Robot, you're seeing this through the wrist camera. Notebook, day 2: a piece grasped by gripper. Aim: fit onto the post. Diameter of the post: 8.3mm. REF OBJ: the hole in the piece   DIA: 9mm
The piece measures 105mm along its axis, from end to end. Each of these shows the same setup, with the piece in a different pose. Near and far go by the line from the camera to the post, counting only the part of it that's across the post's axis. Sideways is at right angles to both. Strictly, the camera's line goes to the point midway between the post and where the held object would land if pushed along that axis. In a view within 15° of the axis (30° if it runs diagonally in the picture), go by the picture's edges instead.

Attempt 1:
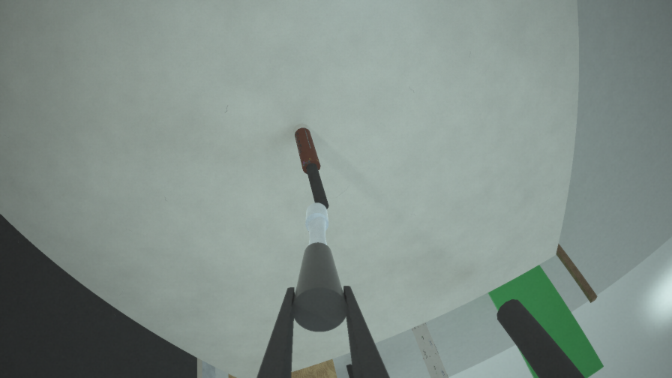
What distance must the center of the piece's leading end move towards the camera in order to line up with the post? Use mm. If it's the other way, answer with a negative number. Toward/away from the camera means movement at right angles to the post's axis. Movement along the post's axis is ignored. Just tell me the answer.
-1.6

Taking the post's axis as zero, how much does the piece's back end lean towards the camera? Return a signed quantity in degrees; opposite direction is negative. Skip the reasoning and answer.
25

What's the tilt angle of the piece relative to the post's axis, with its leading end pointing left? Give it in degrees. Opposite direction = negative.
-4
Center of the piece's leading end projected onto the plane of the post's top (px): (315, 206)
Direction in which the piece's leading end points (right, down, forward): [-0.06, -0.27, 0.96]

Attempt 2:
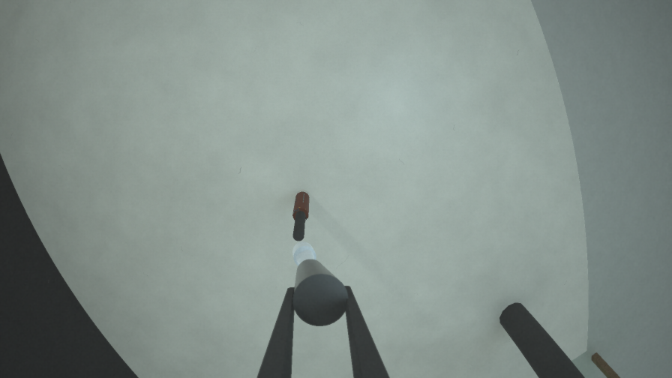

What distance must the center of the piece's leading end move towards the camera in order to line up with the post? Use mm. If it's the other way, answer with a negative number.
-2.1

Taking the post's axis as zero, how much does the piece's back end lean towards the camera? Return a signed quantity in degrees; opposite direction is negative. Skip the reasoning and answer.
17

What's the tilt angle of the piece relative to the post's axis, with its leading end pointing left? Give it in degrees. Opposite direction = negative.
4
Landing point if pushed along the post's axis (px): (304, 233)
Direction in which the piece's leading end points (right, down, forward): [-0.15, 0.01, 0.99]

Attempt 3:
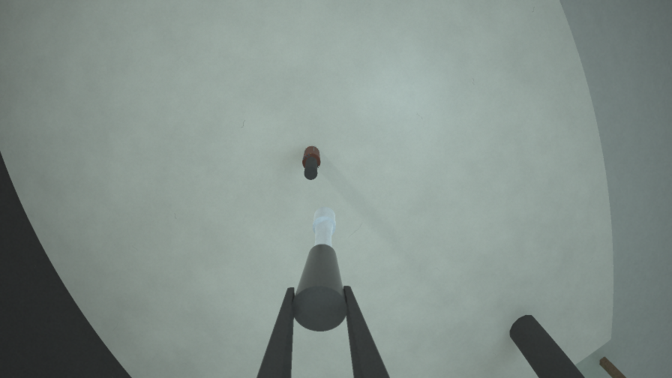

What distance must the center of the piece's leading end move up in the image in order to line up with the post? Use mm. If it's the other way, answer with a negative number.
27.5

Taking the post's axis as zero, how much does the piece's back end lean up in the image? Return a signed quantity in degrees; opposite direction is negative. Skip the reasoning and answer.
0

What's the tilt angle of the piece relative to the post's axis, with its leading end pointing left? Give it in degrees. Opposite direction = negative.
-3
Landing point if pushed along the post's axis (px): (324, 215)
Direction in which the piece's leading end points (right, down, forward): [-0.01, -0.24, 0.97]

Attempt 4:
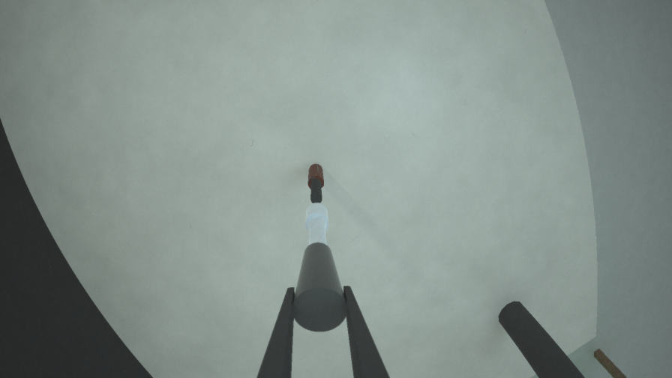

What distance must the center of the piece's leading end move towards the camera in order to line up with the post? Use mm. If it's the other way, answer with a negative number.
0.0

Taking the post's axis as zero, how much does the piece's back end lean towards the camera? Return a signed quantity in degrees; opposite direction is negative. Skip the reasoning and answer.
0

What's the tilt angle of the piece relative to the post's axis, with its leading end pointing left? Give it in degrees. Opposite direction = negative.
0
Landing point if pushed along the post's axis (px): (316, 198)
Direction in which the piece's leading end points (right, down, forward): [-0.06, -0.27, 0.96]

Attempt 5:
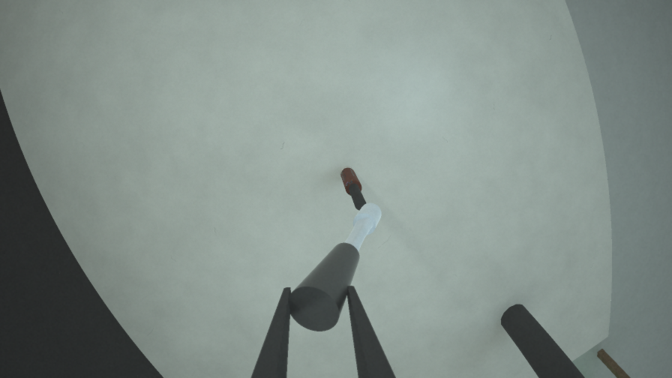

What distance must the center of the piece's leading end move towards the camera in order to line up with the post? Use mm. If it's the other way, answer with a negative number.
-2.2

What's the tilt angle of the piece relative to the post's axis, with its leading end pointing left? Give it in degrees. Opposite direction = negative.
-18
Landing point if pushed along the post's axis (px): (364, 199)
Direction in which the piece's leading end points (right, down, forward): [0.29, -0.27, 0.92]

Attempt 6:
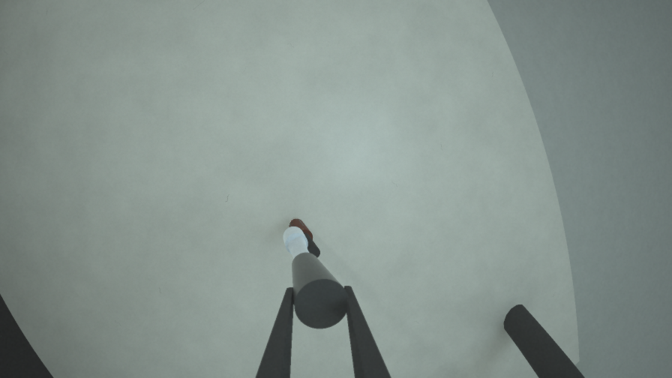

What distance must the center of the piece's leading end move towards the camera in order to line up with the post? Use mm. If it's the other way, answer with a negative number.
-16.7

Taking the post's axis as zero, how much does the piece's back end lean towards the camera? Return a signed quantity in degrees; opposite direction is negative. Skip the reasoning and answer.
0

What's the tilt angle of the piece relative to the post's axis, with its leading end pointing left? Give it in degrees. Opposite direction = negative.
-1
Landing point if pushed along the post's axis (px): (293, 236)
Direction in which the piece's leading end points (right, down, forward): [-0.21, -0.10, 0.97]

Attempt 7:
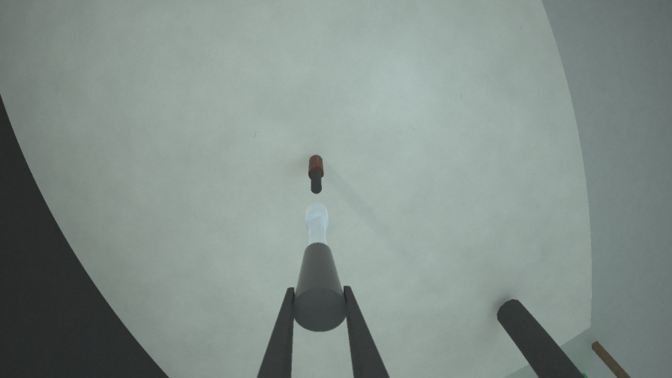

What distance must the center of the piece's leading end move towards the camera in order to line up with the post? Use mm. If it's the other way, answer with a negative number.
2.4

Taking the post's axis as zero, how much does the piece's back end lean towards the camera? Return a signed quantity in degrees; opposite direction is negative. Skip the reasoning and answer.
2

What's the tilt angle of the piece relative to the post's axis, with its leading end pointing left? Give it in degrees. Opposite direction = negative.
0
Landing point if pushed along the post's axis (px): (316, 191)
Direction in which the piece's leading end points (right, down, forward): [-0.06, -0.27, 0.96]

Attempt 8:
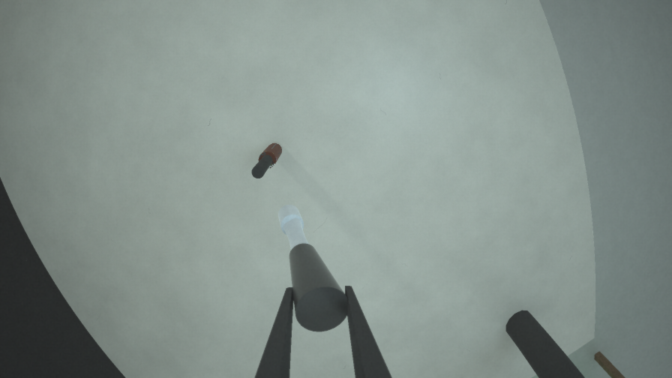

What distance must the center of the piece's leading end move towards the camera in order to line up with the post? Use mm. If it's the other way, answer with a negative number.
14.3

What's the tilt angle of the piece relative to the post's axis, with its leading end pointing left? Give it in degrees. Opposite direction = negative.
9
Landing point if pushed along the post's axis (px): (289, 209)
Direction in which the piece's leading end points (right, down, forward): [-0.23, -0.26, 0.94]
